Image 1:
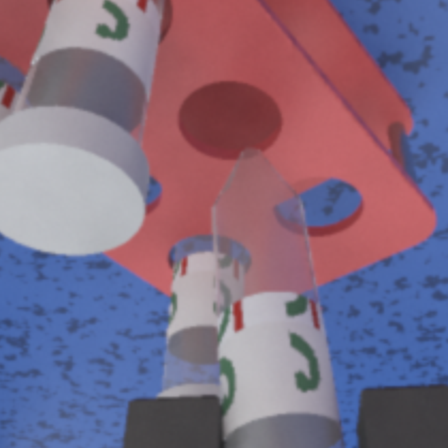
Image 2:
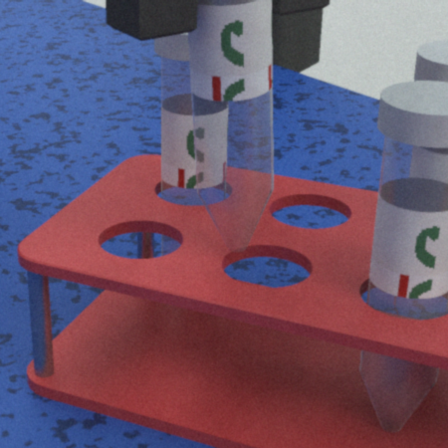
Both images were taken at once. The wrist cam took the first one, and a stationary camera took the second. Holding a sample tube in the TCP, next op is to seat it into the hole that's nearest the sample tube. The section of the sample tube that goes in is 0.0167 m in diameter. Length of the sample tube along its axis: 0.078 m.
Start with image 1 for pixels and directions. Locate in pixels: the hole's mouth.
x=230, y=122
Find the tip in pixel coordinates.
x=251, y=155
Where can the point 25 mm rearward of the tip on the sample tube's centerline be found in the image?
x=262, y=254
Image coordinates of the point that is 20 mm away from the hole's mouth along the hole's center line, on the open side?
x=228, y=199
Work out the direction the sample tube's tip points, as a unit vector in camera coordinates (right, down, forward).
[-0.12, -0.73, 0.67]
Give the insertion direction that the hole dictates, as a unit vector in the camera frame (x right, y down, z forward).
[-0.04, -0.74, 0.67]
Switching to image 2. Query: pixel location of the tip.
x=237, y=247
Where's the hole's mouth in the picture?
x=266, y=265
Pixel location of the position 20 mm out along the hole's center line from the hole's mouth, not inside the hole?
x=271, y=183
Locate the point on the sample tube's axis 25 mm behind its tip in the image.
x=233, y=146
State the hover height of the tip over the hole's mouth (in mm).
2.5 mm
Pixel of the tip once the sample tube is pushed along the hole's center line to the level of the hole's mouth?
x=236, y=257
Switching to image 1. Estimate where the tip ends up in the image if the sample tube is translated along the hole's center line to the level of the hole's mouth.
x=251, y=146
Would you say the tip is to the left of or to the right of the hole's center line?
right
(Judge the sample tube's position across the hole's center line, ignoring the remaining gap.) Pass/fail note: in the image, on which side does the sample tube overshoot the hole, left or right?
Right
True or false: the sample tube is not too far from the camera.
False
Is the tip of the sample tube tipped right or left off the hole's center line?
left
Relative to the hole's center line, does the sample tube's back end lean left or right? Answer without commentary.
right
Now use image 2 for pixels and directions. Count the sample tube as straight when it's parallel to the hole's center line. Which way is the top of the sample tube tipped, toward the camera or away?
toward
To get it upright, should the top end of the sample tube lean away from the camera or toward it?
away
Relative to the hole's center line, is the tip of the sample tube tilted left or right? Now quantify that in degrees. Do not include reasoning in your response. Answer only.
right, 4°
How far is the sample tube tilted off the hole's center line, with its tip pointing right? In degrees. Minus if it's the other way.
4
